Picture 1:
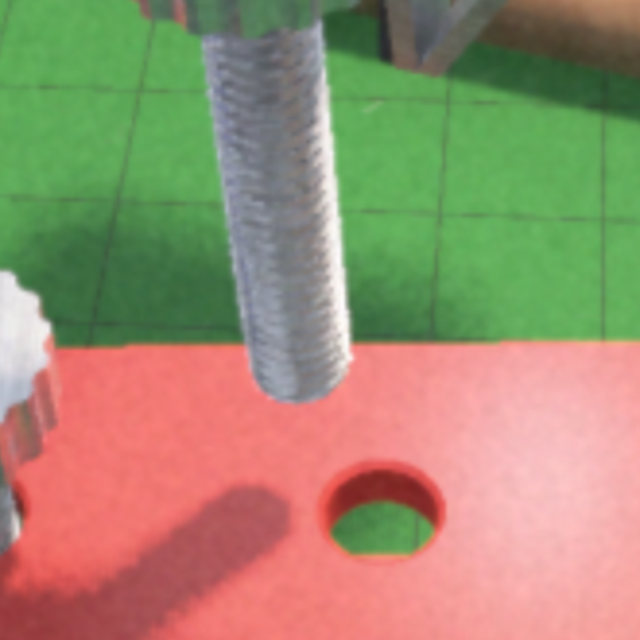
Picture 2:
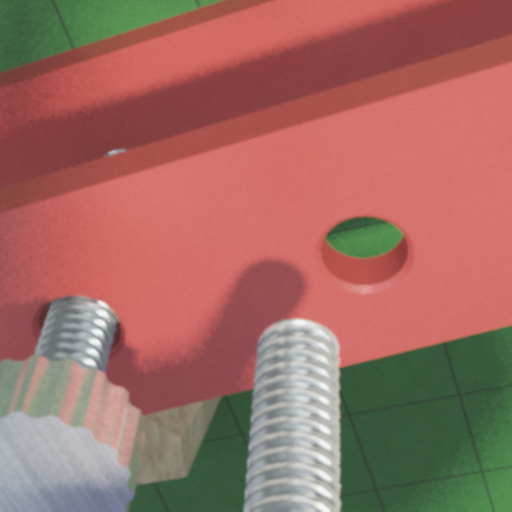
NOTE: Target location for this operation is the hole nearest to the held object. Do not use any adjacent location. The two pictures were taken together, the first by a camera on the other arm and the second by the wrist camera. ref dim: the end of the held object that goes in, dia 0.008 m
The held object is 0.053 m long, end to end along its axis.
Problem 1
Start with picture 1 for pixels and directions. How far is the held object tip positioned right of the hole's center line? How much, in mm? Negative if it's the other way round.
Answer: -6
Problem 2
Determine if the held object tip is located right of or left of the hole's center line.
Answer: Left
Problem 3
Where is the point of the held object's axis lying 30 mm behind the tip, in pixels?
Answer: (269, 100)
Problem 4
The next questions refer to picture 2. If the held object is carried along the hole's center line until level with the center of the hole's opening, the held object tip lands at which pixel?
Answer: (301, 247)
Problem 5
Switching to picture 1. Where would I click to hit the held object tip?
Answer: (300, 368)
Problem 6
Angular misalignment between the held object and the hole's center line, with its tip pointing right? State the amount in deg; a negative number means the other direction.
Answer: 2
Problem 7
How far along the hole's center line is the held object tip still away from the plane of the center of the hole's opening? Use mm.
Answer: 15 mm
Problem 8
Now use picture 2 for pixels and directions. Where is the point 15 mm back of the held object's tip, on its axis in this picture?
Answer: (292, 483)
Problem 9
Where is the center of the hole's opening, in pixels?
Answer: (364, 255)
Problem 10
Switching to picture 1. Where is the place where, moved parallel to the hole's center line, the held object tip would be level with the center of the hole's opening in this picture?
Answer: (307, 481)
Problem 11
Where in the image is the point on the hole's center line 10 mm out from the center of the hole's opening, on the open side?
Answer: (378, 435)
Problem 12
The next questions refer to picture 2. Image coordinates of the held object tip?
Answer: (298, 345)
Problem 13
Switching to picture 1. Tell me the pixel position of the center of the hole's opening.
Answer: (380, 510)
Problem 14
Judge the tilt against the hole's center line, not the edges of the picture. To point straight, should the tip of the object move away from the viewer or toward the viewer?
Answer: toward
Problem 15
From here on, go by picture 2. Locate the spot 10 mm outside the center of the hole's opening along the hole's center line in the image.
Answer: (367, 319)
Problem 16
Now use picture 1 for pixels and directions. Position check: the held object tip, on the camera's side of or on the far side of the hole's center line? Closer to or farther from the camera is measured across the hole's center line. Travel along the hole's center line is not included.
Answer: Far side
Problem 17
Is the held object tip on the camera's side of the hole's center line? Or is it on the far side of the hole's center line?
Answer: Far side
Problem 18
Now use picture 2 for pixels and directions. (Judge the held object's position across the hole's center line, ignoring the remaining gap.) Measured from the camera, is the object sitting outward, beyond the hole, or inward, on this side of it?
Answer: Inward
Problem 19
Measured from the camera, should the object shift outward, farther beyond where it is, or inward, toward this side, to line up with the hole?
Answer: Outward
